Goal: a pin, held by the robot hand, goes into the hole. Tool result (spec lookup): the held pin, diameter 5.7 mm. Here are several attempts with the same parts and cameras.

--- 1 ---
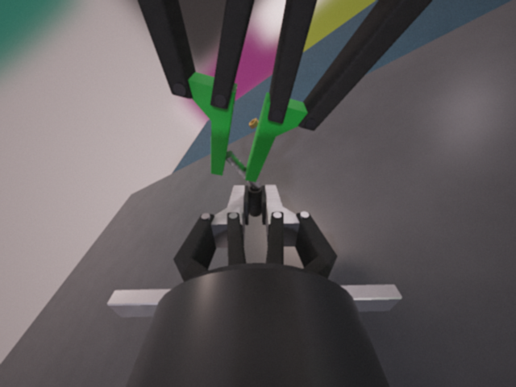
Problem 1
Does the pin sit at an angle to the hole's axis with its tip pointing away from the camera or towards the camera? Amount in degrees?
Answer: Away, 17.3°

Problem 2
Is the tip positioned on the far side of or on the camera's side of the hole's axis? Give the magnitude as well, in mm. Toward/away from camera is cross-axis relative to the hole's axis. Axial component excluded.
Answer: Far side, 0.6 mm

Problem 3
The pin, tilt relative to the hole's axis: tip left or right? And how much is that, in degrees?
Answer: Right, 27.8°

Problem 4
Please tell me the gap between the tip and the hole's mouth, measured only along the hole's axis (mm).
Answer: 1.7 mm

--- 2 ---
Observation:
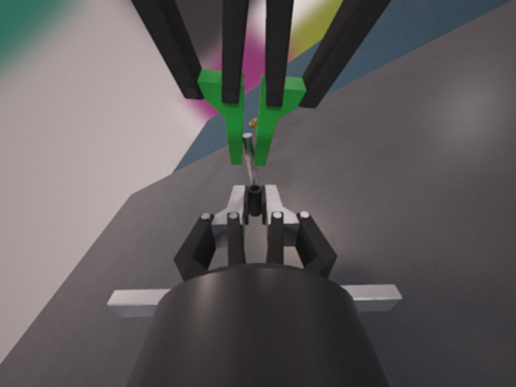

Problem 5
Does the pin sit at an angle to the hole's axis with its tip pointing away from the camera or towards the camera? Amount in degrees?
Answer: Away, 0.1°

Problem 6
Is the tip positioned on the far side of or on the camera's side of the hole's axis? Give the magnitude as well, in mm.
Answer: Far side, 2.9 mm

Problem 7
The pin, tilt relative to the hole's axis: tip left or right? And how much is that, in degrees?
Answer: Right, 7.0°

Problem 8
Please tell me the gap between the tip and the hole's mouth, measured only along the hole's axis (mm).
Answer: 2.9 mm
